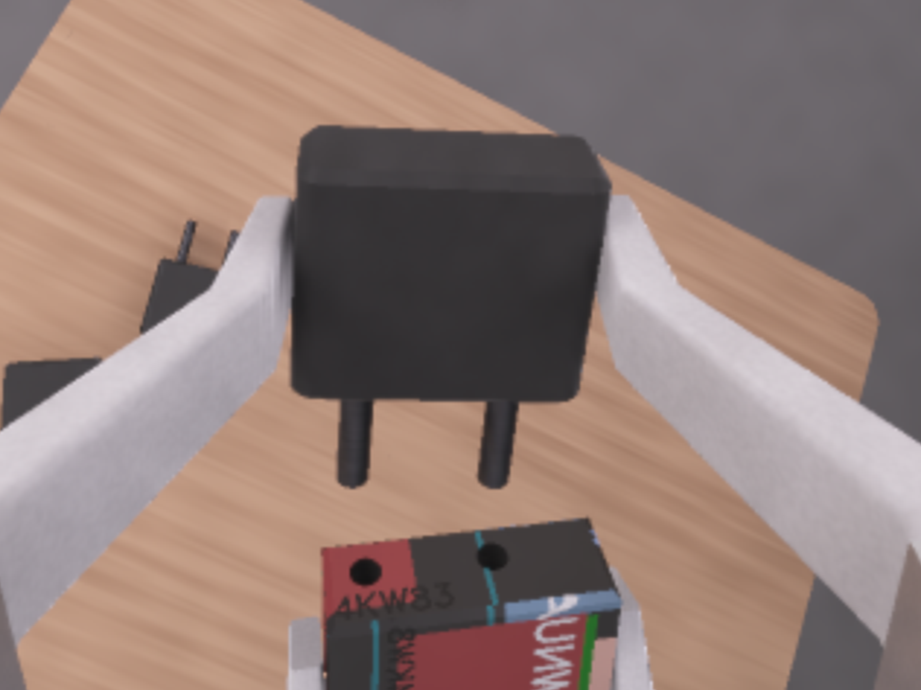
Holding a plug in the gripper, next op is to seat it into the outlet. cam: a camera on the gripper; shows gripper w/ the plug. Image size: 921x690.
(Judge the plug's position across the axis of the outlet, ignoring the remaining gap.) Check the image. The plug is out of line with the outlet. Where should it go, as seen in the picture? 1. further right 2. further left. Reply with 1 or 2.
1

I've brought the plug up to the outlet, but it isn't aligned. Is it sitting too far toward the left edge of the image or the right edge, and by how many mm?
The left edge, 1.4 mm

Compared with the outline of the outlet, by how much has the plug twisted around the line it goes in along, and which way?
Clockwise, 6°.

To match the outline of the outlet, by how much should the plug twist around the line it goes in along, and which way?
Anticlockwise, 6°.

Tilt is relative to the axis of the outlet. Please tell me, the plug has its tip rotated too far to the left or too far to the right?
Too far to the left.

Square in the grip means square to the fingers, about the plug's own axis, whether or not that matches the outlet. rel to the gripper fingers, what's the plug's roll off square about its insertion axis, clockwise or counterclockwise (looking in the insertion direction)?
counterclockwise

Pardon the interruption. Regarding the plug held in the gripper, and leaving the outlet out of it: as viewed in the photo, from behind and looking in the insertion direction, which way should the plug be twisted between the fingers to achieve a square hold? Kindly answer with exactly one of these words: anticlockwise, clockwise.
clockwise

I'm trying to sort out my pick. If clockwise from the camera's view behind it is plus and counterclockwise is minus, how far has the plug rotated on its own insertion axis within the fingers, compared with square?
-4°

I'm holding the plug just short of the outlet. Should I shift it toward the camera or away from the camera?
I should shift it away from the camera.
